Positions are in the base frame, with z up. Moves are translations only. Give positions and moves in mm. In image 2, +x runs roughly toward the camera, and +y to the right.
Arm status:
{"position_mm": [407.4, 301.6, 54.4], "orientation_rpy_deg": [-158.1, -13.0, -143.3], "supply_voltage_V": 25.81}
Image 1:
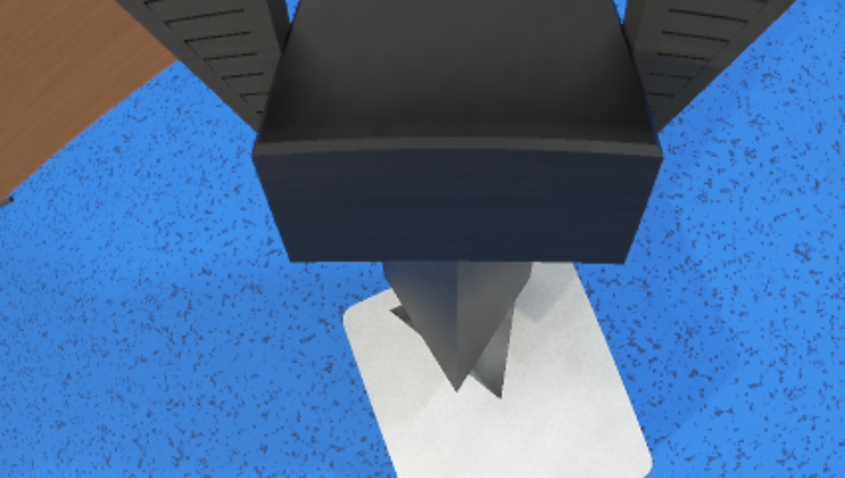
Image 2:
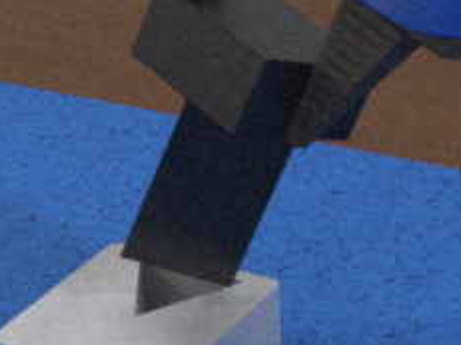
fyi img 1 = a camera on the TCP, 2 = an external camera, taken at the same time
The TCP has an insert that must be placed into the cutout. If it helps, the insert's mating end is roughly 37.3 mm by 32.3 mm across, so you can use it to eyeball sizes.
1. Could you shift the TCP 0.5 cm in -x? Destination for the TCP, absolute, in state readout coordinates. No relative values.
[402.4, 301.6, 54.4]
